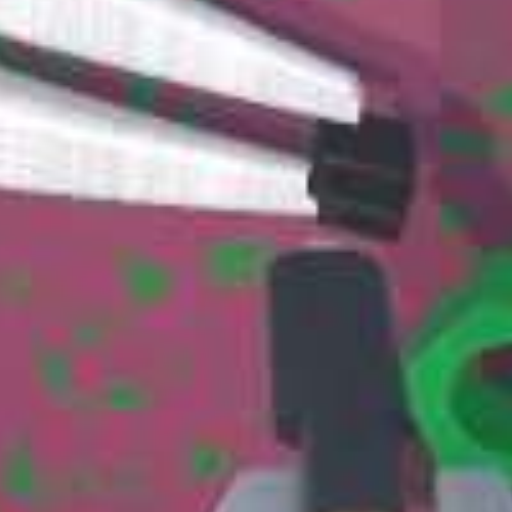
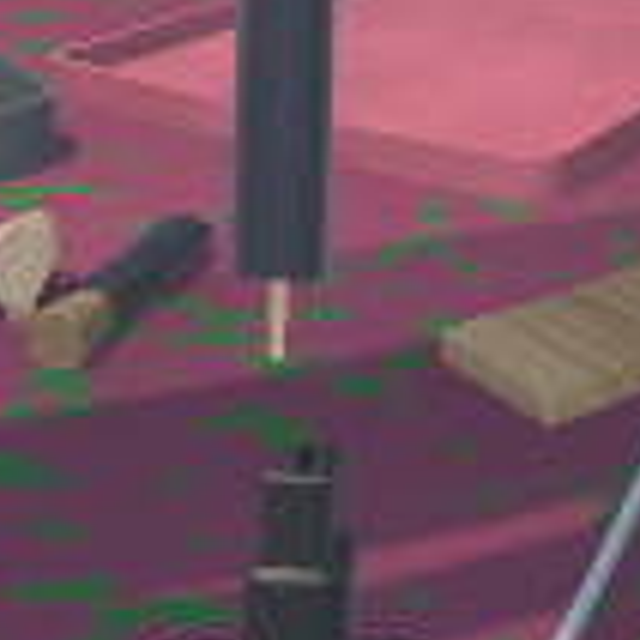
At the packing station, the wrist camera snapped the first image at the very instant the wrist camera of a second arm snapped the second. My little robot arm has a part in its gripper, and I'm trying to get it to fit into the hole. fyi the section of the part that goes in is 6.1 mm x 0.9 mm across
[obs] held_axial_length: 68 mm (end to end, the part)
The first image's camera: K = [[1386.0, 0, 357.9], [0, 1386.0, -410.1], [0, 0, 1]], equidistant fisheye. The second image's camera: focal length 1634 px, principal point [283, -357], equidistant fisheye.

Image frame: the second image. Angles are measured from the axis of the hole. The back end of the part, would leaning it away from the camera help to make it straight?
No
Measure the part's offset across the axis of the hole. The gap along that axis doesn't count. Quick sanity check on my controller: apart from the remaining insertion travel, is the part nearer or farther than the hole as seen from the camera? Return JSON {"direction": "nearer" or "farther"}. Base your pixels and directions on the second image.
{"direction": "nearer"}
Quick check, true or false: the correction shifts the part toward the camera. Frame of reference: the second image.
False
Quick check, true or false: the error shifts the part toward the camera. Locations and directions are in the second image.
True
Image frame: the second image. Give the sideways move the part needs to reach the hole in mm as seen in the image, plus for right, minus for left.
+2.5 mm
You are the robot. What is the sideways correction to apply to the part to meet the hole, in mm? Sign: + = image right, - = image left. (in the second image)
+2.5 mm
